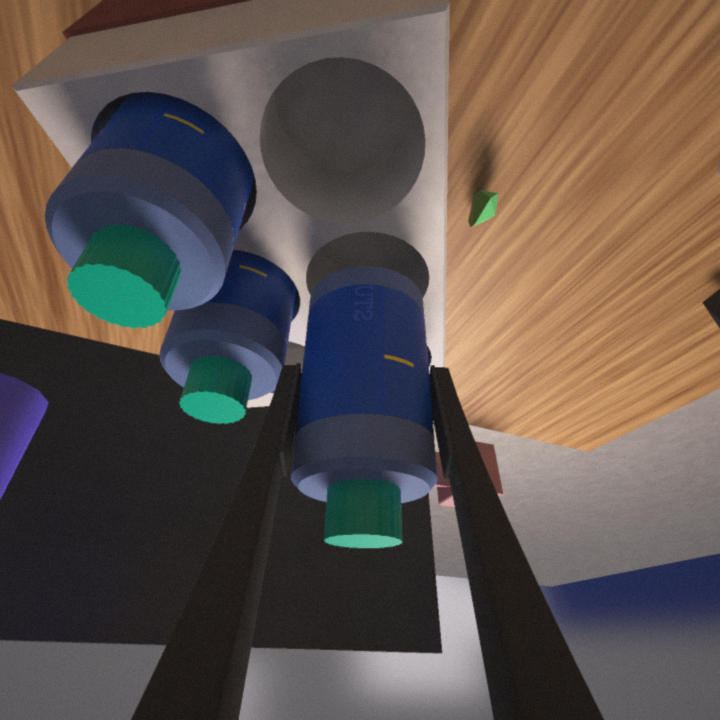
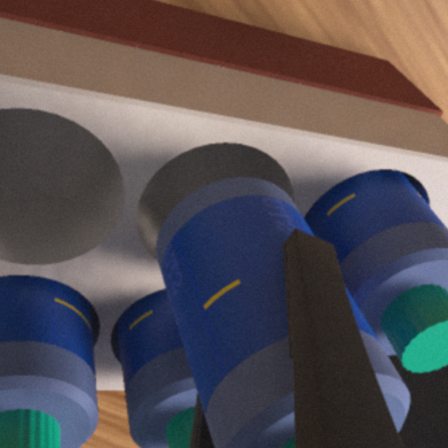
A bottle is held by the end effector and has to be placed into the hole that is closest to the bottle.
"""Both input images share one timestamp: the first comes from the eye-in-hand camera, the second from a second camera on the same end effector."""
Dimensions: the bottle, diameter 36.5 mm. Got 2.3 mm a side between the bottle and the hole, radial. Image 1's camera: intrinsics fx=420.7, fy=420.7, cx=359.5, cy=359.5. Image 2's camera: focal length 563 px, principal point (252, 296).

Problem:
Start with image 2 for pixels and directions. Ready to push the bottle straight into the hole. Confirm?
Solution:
Not yet. Tilt the bottle's tail end 3 degrees left and 3 degrees to the near side, pivoting on its leading end. Then slide it straight in.
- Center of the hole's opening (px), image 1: (367, 283)
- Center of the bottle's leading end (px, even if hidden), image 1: (366, 302)
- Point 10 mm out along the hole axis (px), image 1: (367, 304)
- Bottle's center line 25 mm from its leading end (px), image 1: (365, 367)
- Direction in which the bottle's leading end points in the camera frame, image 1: [0.02, -0.84, 0.54]
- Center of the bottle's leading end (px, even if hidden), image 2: (227, 235)
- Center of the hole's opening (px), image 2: (217, 215)
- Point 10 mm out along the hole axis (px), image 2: (226, 239)
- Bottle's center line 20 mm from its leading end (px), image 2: (252, 291)
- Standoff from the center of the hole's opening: 7.8 mm
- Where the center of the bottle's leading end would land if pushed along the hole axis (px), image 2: (220, 217)
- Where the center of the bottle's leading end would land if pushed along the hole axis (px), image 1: (366, 285)
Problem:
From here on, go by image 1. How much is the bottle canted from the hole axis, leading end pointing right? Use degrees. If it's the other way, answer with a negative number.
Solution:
0
